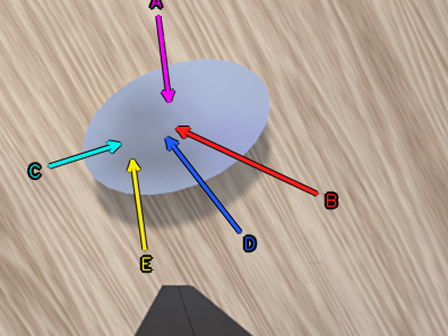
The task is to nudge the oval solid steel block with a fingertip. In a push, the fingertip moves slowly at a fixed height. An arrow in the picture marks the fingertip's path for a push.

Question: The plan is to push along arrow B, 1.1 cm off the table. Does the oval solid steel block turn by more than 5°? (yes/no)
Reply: no
